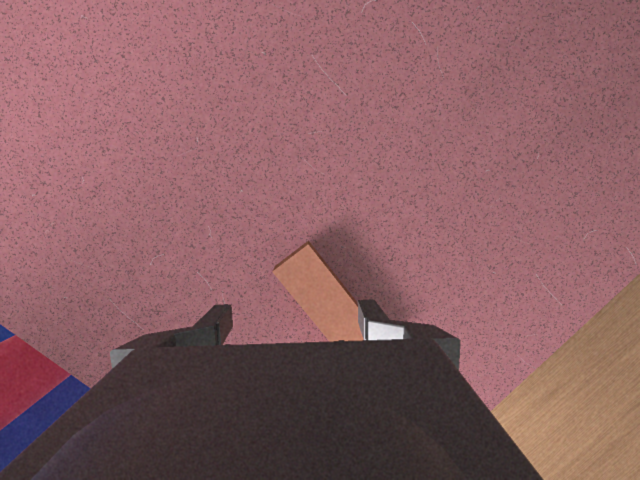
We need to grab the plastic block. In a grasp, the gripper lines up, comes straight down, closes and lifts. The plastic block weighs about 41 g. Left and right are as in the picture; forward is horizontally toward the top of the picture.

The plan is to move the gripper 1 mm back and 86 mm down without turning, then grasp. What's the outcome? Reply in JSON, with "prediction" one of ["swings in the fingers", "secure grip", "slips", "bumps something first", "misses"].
{"prediction": "secure grip"}

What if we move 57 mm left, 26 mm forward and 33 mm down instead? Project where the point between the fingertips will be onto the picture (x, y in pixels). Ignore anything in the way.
[192, 244]

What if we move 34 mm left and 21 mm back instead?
[223, 356]
